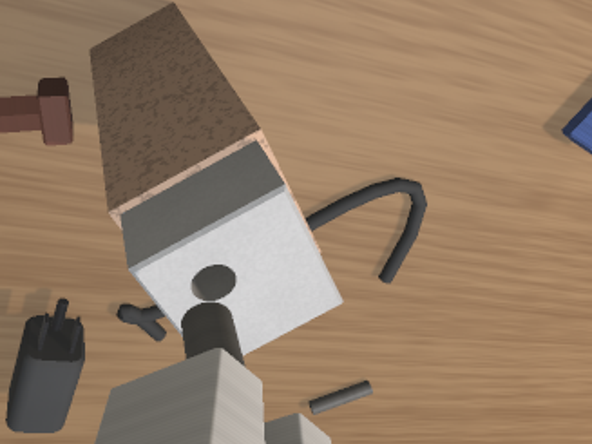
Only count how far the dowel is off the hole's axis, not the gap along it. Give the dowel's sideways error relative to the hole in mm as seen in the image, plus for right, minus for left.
-3.0 mm
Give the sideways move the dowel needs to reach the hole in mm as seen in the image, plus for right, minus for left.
+3.0 mm
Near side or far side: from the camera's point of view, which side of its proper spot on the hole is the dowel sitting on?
Near side
